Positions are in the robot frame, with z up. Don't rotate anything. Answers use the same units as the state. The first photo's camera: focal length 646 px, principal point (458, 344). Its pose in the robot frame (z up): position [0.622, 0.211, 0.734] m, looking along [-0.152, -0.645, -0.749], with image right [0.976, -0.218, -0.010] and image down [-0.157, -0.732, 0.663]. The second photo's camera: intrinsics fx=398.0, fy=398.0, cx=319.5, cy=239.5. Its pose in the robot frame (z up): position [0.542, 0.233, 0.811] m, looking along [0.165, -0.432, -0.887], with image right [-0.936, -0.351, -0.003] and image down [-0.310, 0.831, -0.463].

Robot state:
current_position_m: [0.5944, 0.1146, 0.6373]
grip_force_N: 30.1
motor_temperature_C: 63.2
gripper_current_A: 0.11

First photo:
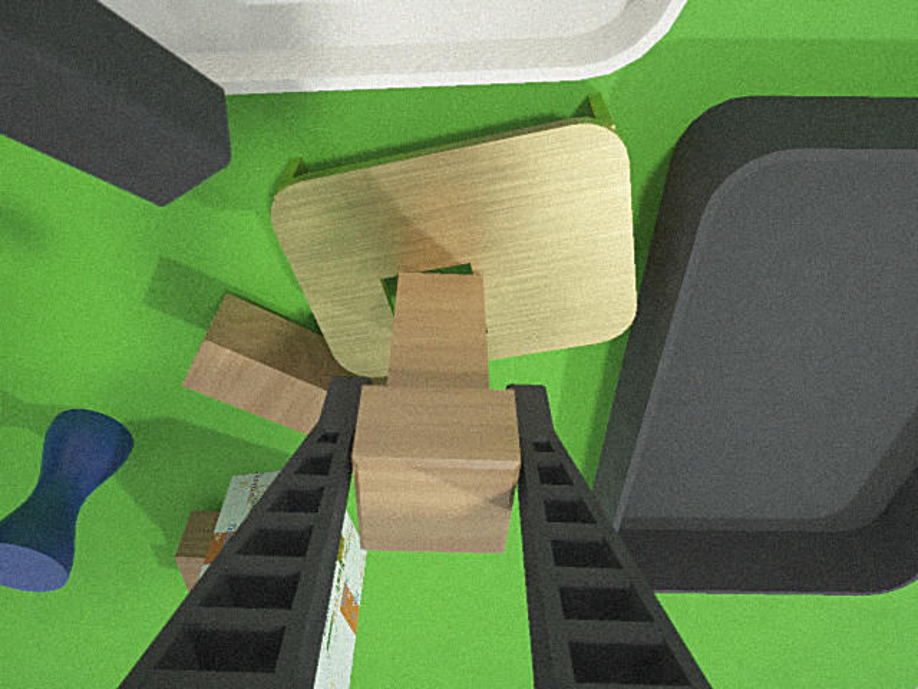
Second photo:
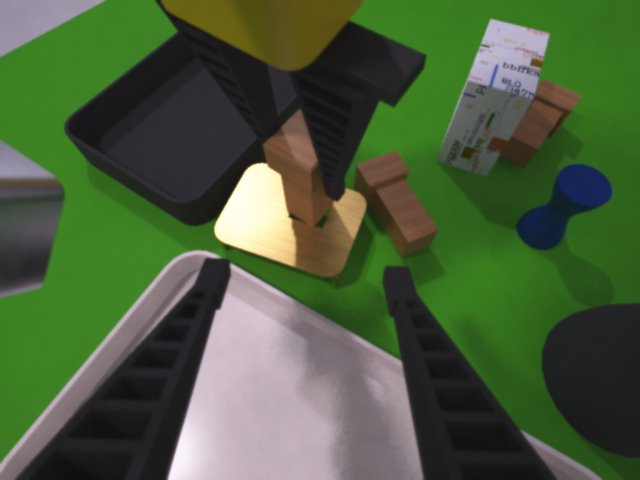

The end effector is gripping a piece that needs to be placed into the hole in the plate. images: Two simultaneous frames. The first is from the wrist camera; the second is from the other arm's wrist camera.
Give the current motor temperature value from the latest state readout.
63.2 C
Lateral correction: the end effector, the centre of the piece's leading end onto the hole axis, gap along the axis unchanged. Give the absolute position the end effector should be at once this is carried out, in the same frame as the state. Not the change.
[0.5934, 0.1145, 0.6373]
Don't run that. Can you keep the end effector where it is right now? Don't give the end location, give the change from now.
[0.0000, 0.0000, 0.0000]
